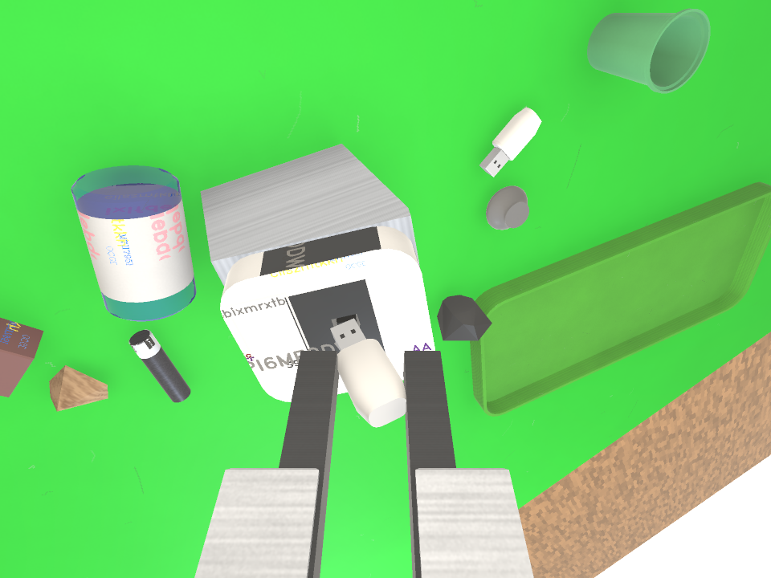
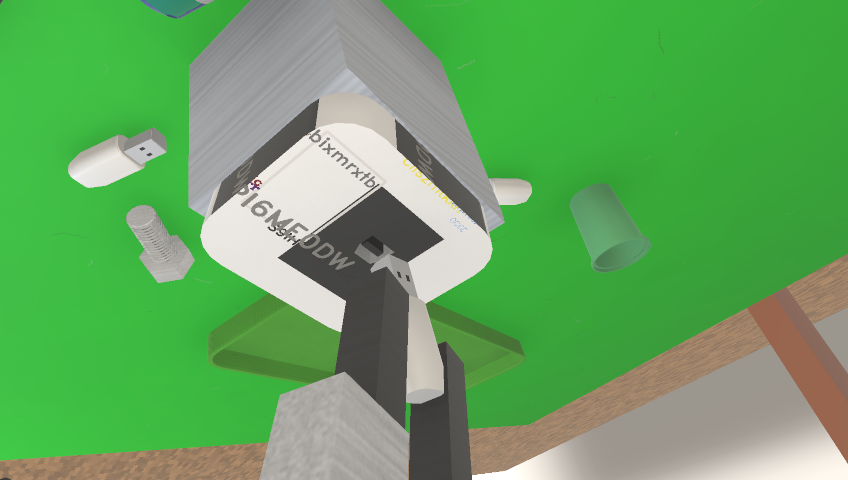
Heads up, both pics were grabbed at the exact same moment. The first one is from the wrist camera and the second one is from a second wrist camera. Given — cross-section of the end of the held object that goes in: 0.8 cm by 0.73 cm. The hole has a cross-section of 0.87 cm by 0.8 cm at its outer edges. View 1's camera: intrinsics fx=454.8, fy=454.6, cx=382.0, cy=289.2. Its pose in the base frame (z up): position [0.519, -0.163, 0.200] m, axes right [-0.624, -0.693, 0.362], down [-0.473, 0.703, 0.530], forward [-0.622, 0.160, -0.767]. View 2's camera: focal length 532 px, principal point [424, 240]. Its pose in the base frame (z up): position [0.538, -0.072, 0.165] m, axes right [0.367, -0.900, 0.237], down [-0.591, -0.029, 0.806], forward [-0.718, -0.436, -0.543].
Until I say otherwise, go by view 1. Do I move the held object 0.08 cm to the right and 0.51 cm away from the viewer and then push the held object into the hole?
No. Swing the held object's back end 16 degrees to the left and 3 degrees away from the viewer, pivoting on its leading end. Then make that move, and push it straight in.
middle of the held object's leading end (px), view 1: [344, 331]
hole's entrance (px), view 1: [346, 325]
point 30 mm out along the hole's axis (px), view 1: [352, 396]
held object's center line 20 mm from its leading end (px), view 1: [367, 373]
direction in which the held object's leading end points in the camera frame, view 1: [-0.38, -0.52, 0.76]
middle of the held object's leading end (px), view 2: [387, 264]
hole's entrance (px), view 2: [372, 251]
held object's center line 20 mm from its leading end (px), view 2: [405, 334]
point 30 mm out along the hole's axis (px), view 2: [373, 342]
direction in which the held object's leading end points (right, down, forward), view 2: [-0.25, -0.81, 0.53]
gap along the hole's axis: 0.83 cm
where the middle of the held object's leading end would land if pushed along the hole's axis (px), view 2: [387, 242]
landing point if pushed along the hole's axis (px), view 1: [343, 314]
